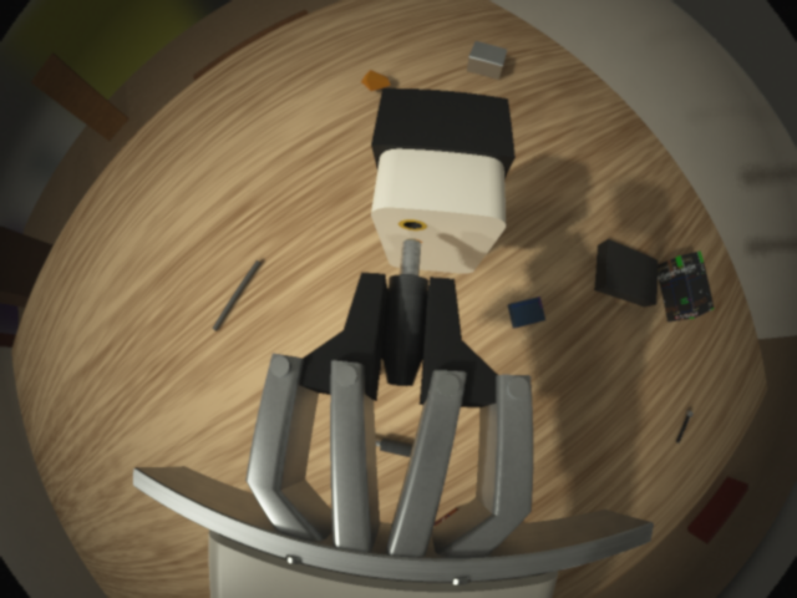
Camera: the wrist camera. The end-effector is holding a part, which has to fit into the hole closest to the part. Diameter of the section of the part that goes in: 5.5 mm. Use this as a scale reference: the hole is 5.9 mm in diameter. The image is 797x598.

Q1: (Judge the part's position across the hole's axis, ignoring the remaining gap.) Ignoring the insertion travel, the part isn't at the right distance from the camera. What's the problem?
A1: It's too close to the camera.
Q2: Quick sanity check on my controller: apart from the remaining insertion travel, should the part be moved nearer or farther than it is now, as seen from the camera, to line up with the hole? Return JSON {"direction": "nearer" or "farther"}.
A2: {"direction": "farther"}
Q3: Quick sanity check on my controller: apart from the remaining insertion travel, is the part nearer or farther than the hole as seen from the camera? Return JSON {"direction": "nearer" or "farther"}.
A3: {"direction": "nearer"}
